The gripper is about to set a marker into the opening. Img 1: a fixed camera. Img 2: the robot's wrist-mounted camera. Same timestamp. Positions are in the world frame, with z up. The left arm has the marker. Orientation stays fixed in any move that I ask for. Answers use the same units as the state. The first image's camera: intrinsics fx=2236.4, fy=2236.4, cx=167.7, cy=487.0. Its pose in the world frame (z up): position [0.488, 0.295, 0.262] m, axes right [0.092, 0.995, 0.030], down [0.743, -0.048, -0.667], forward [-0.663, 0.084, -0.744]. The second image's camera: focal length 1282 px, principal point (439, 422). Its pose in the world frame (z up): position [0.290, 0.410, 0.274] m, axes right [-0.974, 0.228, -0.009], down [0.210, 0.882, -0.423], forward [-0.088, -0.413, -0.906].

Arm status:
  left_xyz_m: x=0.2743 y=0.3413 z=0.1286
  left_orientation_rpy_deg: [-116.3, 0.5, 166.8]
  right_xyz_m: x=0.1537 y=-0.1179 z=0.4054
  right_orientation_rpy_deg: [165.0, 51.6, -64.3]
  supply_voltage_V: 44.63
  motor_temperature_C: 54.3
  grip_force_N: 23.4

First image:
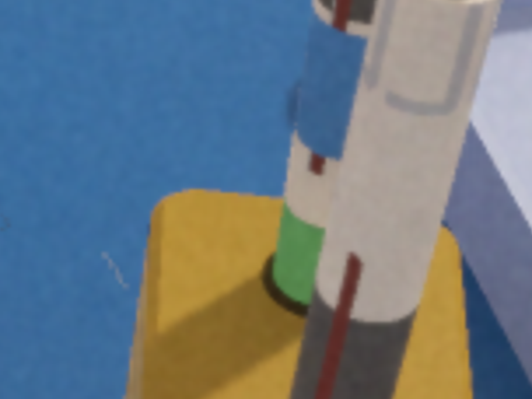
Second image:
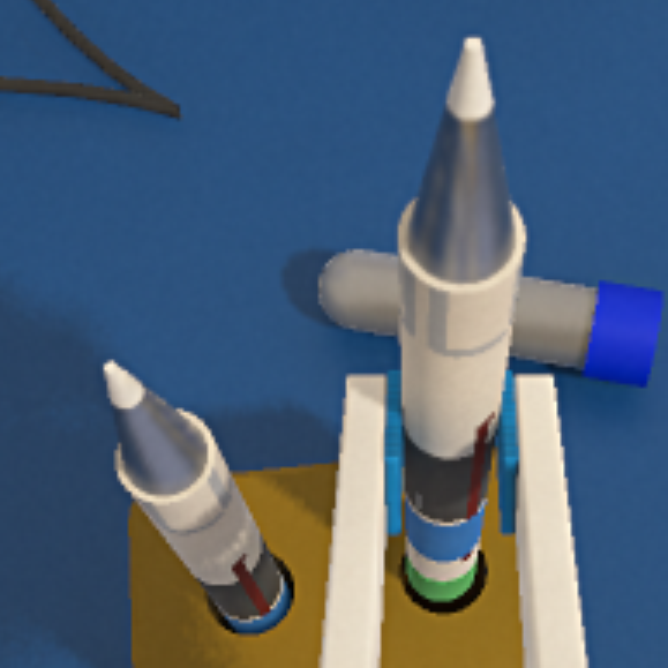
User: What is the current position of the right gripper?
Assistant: x=0.1537 y=-0.1179 z=0.4054

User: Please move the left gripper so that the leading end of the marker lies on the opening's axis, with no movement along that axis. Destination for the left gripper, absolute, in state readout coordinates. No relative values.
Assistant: x=0.2739 y=0.3416 z=0.1286

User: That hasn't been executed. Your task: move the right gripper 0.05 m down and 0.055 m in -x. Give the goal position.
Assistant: x=0.0987 y=-0.1179 z=0.3554
